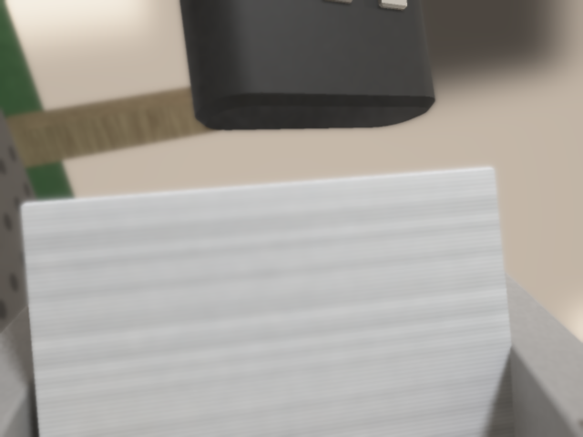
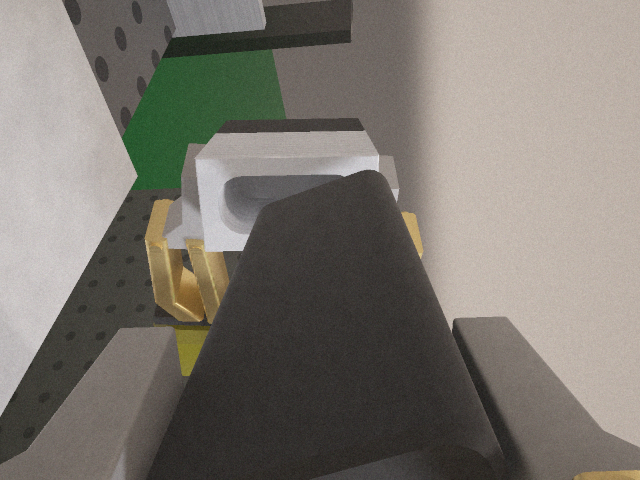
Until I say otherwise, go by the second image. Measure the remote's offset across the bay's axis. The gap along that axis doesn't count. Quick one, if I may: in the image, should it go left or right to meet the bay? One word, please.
left
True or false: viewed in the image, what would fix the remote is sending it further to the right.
False
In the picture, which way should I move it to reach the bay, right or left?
left
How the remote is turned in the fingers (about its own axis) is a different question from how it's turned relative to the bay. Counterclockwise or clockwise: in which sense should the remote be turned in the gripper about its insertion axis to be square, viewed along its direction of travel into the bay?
Clockwise
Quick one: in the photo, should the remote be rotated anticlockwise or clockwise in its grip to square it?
It should be rotated clockwise in its grip.
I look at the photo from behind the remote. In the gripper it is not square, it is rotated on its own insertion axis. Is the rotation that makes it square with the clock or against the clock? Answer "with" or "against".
with
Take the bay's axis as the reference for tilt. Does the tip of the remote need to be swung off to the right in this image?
No.
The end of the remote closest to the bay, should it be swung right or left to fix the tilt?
It should be swung left.
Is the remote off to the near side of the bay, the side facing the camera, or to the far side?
near
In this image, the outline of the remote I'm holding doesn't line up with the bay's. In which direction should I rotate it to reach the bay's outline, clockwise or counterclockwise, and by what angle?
Clockwise, 20°.
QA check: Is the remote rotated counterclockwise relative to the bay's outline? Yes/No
Yes
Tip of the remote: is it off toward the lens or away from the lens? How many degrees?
Away from the lens, 2°
